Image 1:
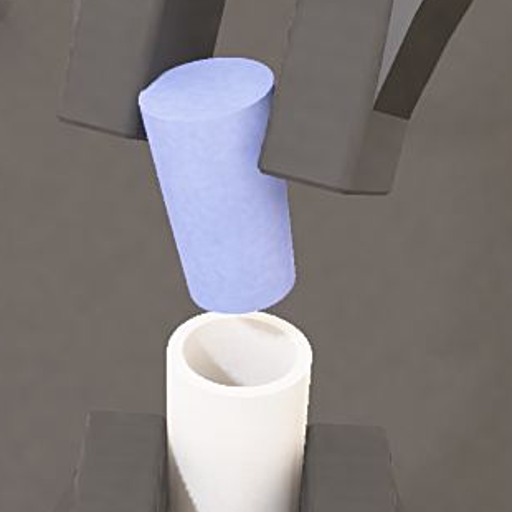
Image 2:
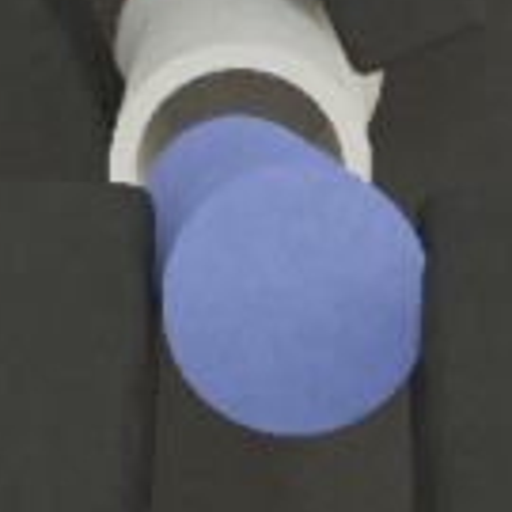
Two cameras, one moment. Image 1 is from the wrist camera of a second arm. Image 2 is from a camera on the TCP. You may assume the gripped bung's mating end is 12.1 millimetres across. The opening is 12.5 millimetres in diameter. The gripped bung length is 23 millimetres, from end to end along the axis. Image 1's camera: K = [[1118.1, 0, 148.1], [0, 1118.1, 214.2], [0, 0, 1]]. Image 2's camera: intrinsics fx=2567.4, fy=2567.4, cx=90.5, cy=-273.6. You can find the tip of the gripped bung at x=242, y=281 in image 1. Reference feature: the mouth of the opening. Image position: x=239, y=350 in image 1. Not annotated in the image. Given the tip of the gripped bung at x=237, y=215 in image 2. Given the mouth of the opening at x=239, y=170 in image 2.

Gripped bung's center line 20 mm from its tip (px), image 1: x=210, y=112
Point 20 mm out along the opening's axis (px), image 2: x=231, y=277
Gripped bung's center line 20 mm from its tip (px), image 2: x=288, y=287
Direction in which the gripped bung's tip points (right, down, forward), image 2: [-0.07, 0.01, 1.00]
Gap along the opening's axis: 9.0 mm
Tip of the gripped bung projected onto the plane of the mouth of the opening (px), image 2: x=240, y=170
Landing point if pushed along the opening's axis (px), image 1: x=239, y=350

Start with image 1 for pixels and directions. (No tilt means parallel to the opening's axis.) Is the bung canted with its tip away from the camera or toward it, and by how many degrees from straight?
Tip away from the camera, 2.7°

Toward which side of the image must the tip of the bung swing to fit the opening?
Left

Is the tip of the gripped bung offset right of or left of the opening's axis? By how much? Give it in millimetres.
0.0 mm

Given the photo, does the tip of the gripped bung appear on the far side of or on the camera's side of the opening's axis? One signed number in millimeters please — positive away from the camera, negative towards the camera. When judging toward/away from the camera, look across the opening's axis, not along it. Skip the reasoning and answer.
0.0
